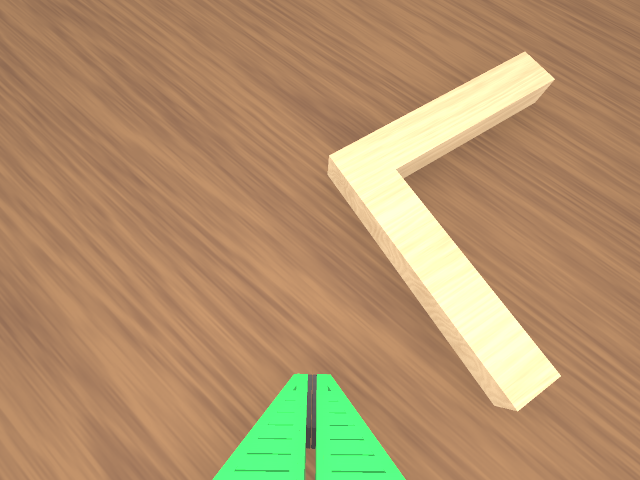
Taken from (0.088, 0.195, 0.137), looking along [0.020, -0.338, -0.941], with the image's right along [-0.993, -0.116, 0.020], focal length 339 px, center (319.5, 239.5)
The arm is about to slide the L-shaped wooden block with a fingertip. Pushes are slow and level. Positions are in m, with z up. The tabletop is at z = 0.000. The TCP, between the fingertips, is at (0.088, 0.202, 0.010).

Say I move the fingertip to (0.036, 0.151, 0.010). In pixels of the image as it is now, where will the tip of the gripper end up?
(459, 260)

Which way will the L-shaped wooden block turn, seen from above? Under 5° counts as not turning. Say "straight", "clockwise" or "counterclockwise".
counterclockwise
